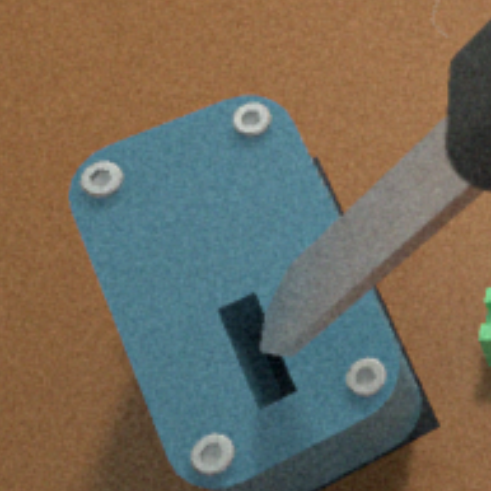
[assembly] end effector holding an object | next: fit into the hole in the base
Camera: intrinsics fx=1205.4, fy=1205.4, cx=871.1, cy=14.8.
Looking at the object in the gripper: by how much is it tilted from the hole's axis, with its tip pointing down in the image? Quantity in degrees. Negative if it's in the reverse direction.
15

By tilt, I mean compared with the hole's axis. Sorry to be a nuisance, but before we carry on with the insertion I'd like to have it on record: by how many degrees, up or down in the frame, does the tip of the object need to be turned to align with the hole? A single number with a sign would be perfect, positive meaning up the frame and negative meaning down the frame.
+15°

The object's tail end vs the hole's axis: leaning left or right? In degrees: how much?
right, 30 degrees

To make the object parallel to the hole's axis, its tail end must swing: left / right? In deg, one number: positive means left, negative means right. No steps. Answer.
30

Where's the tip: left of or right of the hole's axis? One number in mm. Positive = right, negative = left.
2.5

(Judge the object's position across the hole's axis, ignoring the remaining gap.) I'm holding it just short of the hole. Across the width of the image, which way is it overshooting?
To the right.

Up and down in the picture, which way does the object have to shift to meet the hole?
Down

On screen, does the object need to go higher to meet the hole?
No

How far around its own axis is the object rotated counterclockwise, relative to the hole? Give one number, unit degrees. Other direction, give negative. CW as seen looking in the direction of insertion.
-28

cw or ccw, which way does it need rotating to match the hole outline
ccw

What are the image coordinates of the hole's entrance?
x=256, y=350

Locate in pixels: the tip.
x=266, y=332

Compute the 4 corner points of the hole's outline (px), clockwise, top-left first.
x=216, y=309, x=255, y=291, x=297, y=391, x=258, y=410

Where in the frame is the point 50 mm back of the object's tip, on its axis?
x=434, y=180

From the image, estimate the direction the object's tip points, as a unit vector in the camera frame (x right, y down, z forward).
[-0.68, 0.53, 0.51]

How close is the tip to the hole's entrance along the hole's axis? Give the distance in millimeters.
Hard to tell from nearly end-on: probably 0 to 18 mm. A side view would settle it.

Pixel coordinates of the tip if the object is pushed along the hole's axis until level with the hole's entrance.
x=276, y=342

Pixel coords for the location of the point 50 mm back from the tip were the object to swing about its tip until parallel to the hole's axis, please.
x=182, y=251

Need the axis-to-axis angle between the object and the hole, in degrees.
34 degrees
